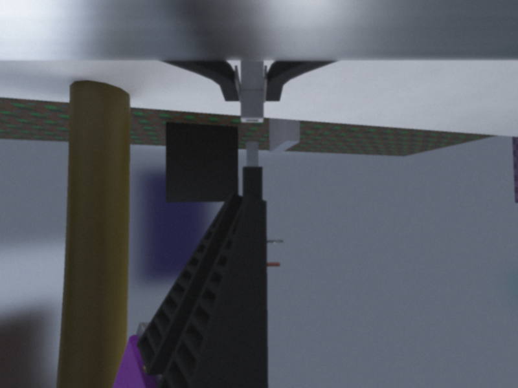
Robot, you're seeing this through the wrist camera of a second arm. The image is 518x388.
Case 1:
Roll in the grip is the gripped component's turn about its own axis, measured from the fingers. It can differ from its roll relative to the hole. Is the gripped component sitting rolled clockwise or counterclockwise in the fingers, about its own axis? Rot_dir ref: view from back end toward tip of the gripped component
Counterclockwise

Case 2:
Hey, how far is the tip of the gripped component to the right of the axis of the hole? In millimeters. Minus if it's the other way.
0.0

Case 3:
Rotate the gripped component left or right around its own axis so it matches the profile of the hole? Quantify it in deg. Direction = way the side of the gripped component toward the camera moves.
Can't tell exactly from this view: somewhere between 24 deg left and 16 deg right. A closer look or another angle would help.

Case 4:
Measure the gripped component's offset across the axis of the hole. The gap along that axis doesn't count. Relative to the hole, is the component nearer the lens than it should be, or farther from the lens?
Nearer

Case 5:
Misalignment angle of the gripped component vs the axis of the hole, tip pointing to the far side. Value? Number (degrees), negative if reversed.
+2

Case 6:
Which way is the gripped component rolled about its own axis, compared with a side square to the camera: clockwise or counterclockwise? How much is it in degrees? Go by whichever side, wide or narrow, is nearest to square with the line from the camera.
Unclear from this view: probably between 34 deg clockwise and 6 deg counterclockwise. I'd look again from closer, or from another side.

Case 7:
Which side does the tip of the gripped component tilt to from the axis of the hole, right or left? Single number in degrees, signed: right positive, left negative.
0

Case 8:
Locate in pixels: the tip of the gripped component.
(252, 142)

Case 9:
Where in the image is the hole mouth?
(252, 120)

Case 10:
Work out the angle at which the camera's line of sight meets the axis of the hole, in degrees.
76

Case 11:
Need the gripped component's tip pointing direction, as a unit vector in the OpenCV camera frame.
[0.00, -1.00, 0.01]

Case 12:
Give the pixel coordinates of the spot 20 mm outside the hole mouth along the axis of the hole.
(252, 166)

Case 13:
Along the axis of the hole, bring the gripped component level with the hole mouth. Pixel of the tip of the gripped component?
(252, 117)

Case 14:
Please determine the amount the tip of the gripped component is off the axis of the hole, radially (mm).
4.2
